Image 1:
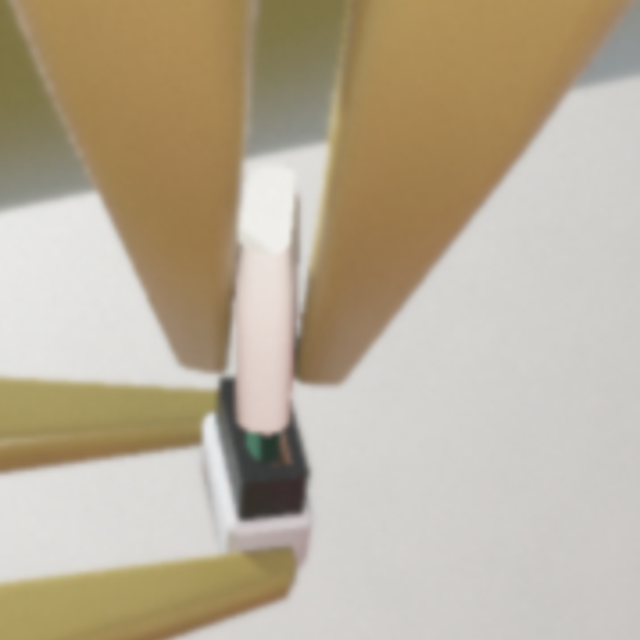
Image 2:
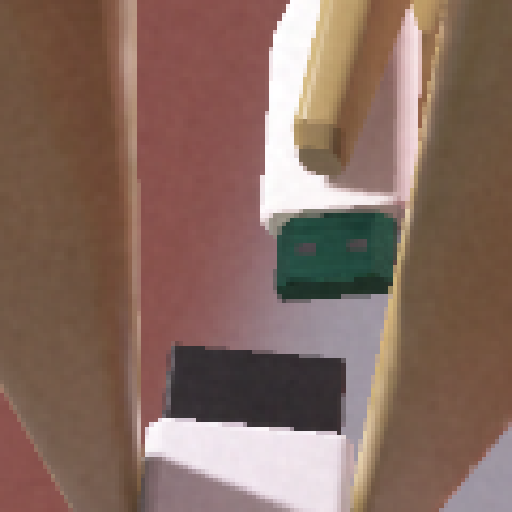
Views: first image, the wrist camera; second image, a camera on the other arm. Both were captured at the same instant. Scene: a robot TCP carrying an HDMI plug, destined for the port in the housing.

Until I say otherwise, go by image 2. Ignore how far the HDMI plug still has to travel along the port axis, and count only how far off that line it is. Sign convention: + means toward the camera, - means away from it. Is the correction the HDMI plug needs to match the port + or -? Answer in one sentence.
The correction is -.
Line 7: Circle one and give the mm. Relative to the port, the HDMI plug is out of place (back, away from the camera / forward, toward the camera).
Forward, toward the camera, 1.8 mm
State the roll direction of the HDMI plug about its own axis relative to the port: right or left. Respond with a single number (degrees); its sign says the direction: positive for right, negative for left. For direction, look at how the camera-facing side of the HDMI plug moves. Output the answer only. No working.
-16
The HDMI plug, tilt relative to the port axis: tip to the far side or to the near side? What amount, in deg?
far side, 4°
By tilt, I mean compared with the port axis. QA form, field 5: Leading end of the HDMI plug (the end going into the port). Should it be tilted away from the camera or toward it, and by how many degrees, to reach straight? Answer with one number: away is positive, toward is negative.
-4°
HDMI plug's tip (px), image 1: [266, 422]
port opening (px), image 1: [263, 425]
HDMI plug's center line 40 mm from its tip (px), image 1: [268, 215]
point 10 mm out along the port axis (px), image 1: [268, 382]
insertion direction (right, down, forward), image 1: [-0.08, 0.58, 0.81]
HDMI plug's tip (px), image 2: [334, 289]
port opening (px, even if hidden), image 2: [256, 376]
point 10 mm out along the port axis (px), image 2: [262, 303]
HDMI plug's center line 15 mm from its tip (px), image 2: [339, 179]
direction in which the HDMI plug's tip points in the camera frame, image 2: [-0.05, 0.93, -0.37]
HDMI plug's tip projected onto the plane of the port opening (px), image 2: [328, 373]
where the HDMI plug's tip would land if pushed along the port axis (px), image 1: [260, 470]
